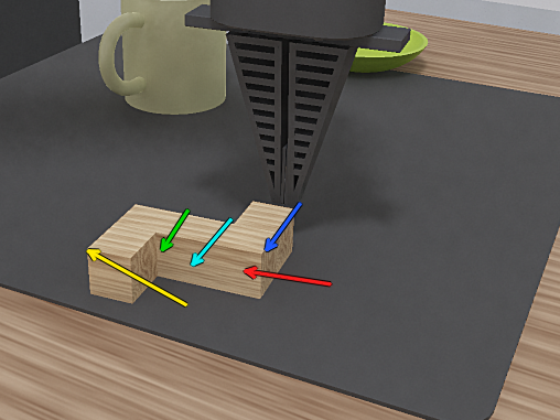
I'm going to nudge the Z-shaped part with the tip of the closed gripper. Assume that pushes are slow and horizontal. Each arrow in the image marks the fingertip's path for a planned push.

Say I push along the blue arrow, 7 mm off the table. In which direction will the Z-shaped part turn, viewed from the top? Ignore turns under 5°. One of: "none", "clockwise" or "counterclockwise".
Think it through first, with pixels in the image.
The push goes from (300, 203) to (266, 249).
In the image, it goes mostly down.
The center of mass is at (195, 250). Projected to the push's height, it's at (195, 258).
The push's line passes right of the center of mass.
Pushing down, right of the center of mass, turns it clockwise.
Answer: clockwise
